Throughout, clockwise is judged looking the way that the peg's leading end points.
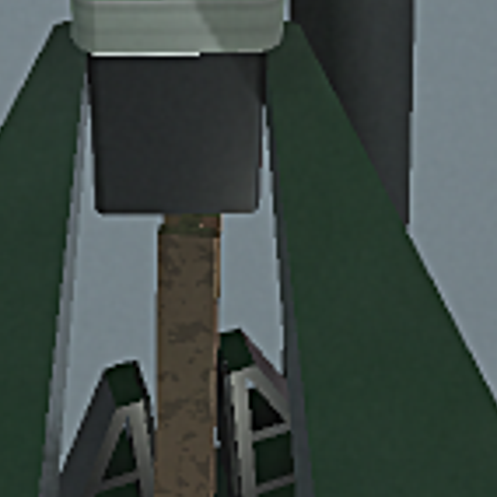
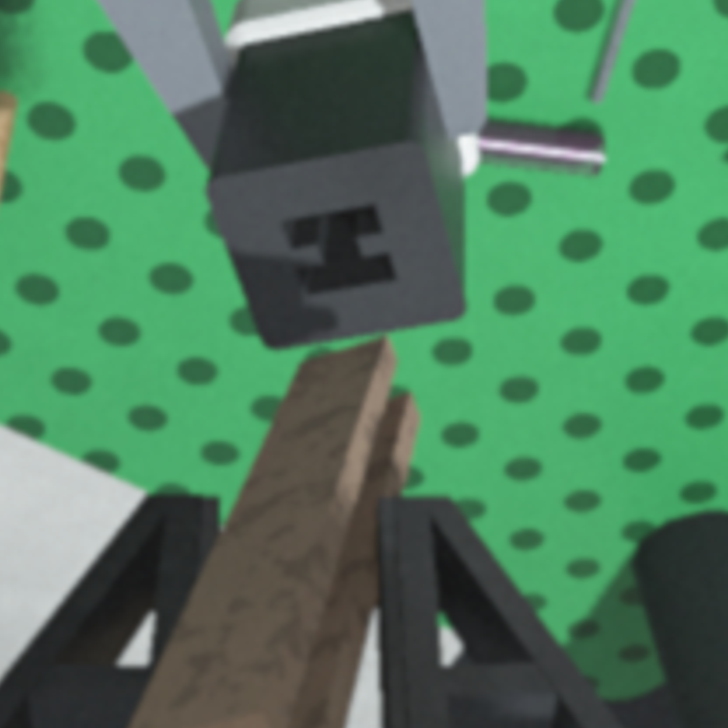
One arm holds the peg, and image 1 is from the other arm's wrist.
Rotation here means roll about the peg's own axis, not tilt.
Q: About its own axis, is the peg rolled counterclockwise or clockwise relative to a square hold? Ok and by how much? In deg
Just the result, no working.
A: 23° counterclockwise

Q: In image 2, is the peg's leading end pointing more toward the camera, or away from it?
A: Away

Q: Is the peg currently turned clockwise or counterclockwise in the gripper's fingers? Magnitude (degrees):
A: 23° counterclockwise
